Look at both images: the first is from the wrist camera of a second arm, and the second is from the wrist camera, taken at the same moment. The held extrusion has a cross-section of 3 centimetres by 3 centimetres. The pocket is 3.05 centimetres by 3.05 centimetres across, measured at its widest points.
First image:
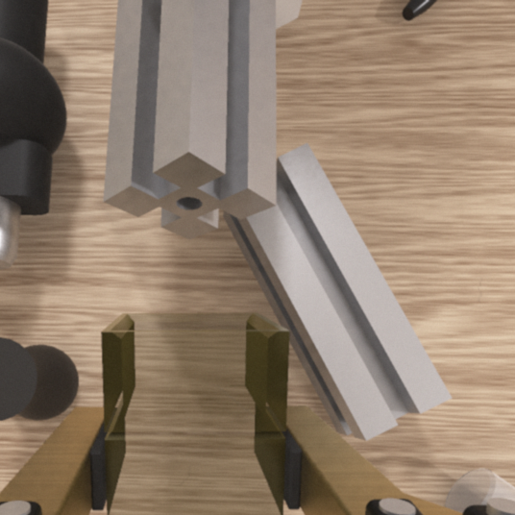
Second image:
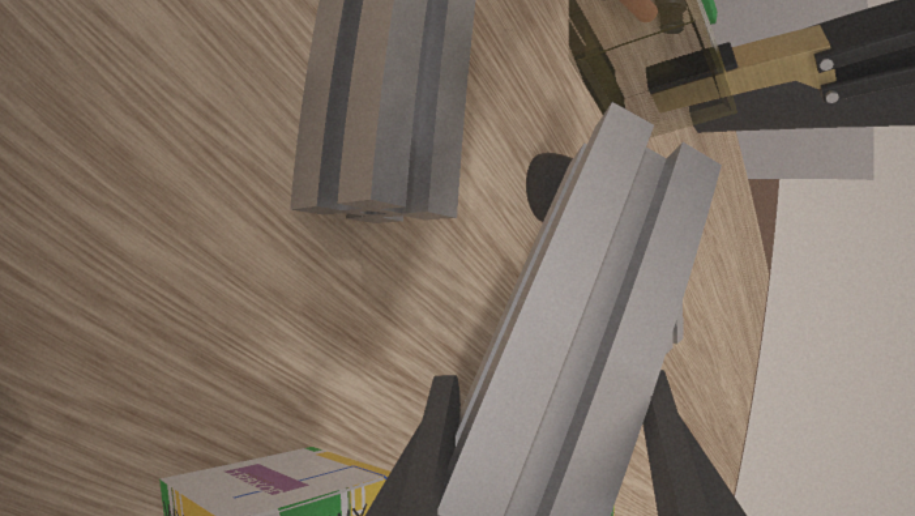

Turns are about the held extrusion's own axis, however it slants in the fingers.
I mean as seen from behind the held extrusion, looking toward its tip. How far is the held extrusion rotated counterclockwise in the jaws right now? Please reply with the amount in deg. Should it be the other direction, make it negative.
-19

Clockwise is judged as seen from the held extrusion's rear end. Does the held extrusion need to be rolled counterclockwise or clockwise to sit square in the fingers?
Counterclockwise

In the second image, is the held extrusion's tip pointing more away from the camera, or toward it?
Away
